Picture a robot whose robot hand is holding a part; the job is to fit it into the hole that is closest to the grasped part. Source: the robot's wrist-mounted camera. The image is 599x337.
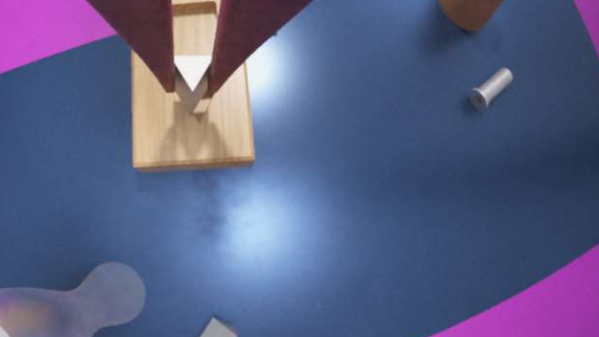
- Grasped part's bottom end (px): (190,97)
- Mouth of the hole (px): (197,99)
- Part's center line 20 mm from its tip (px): (191,82)
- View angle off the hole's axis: 18°
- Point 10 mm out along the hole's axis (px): (195,92)
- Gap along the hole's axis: 0.8 cm
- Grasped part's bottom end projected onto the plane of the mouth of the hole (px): (192,102)
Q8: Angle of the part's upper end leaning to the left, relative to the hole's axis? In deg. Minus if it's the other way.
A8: -7
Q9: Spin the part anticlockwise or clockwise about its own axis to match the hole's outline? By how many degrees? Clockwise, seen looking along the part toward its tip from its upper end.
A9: Anticlockwise, 2°
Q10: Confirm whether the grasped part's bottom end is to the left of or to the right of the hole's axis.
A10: Left
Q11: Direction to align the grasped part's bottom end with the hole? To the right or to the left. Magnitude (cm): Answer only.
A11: Right, 0.3 cm
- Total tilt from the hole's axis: 7°
